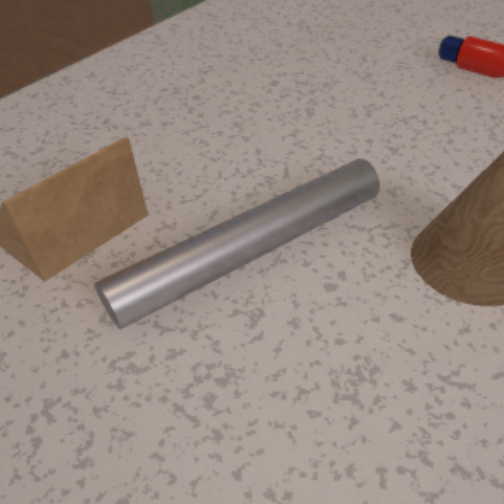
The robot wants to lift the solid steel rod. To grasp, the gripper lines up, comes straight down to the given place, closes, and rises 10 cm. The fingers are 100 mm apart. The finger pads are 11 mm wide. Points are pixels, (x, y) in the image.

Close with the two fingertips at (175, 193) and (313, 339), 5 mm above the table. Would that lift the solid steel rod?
Yes
